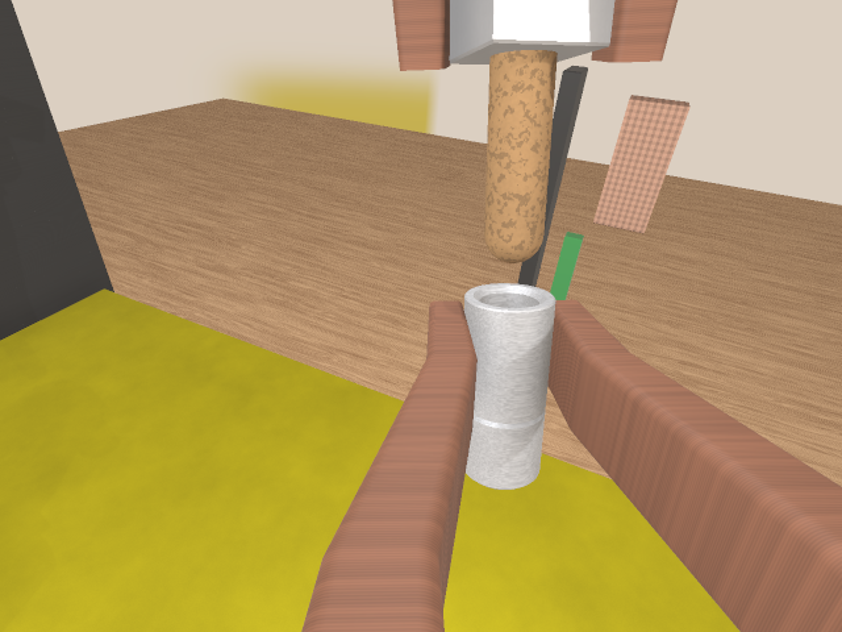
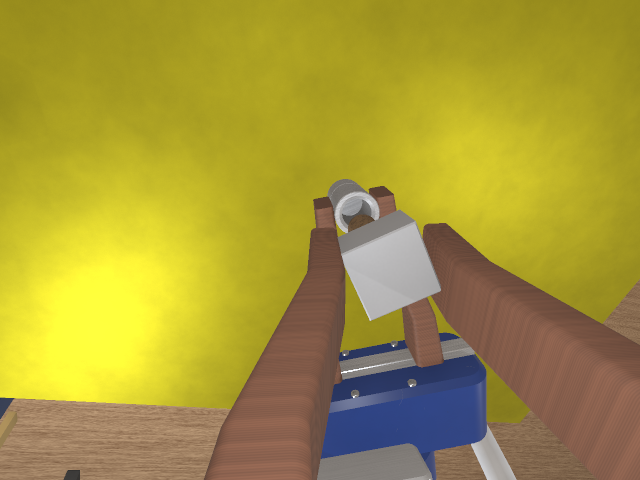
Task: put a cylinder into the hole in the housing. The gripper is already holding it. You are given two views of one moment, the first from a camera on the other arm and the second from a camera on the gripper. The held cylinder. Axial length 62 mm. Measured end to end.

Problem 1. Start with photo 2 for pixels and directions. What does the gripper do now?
Shift the cylinder 4 mm up in the image. Then push it straight in.

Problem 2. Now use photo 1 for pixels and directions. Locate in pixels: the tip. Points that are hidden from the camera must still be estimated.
[512, 261]

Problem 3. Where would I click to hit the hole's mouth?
[509, 295]

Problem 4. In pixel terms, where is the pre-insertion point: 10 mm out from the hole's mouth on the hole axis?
[511, 256]

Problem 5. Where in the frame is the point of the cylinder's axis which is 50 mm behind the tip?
[525, 16]

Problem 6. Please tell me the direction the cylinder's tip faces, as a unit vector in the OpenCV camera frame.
[0.02, 0.94, 0.34]

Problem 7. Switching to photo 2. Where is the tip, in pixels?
[360, 225]

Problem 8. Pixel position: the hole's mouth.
[357, 213]

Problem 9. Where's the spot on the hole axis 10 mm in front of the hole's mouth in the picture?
[360, 218]

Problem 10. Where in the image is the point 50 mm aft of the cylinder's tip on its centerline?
[383, 260]

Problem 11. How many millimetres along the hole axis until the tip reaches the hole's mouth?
10 mm

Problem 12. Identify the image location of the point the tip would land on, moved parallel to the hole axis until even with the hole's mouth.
[357, 220]

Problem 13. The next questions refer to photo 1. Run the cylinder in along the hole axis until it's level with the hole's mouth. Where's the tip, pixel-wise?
[509, 300]

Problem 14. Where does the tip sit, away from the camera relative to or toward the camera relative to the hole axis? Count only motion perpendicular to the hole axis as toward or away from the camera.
Toward
